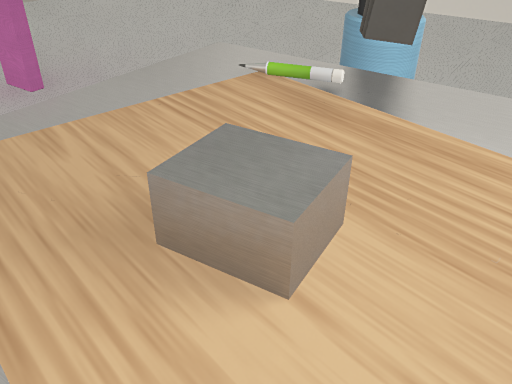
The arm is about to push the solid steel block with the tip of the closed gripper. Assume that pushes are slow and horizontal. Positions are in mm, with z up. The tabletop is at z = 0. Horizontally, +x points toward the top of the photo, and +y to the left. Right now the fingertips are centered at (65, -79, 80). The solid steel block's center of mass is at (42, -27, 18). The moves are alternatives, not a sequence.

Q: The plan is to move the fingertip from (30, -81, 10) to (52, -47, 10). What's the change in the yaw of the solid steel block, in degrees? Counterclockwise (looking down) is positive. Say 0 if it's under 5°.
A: 27

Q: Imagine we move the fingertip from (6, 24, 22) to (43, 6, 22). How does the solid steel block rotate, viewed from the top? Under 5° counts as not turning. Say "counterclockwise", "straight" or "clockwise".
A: clockwise

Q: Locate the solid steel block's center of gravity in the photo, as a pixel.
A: (253, 200)
